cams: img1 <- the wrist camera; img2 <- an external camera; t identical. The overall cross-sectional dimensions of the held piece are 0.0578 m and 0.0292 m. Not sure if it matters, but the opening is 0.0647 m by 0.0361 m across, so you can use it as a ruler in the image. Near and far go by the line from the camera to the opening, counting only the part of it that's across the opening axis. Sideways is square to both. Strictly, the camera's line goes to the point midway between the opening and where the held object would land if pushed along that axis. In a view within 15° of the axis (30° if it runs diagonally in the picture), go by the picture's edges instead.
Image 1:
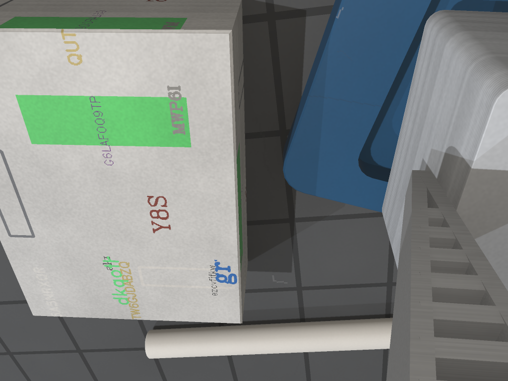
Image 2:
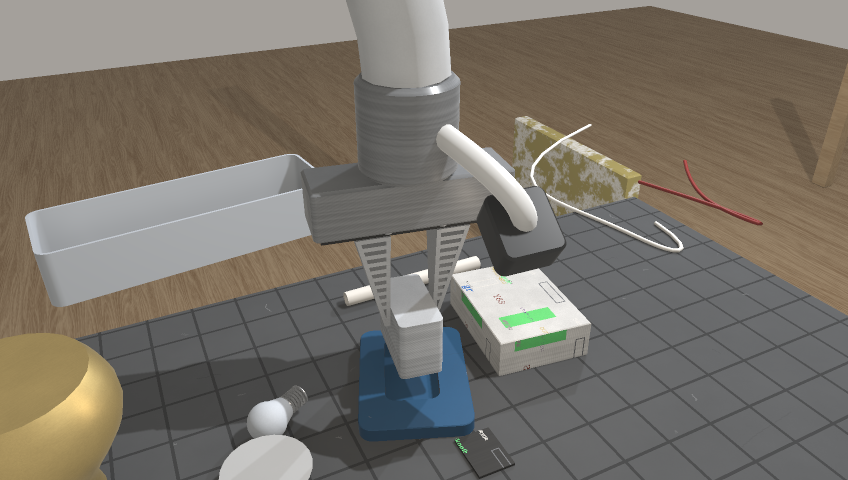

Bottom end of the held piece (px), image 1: (459, 131)
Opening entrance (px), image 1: (463, 89)
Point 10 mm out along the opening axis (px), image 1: (476, 105)
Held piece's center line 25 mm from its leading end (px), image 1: (495, 187)
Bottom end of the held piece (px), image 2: (410, 349)
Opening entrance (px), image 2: (410, 366)
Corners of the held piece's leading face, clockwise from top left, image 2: (379, 328), (418, 321), (443, 371), (401, 380)
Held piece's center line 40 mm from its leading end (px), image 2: (409, 301)
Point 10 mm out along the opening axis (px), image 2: (410, 355)
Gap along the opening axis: 9.6 mm
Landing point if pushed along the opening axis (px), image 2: (410, 359)
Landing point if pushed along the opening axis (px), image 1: (447, 114)
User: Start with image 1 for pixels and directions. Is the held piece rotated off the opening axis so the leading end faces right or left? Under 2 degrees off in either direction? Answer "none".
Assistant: none
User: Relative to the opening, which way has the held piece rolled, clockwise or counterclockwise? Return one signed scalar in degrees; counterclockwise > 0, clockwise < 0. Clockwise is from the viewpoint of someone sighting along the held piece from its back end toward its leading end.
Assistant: 13
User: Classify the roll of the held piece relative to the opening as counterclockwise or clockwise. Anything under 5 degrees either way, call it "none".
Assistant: Counterclockwise
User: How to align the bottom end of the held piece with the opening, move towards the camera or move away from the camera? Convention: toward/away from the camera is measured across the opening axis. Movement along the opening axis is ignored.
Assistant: Towards
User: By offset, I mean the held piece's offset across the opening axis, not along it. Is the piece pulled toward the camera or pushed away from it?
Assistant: pushed
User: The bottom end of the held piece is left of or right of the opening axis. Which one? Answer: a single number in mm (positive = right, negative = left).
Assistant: -6.5
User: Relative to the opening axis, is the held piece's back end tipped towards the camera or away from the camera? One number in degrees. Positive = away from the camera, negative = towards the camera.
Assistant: -1
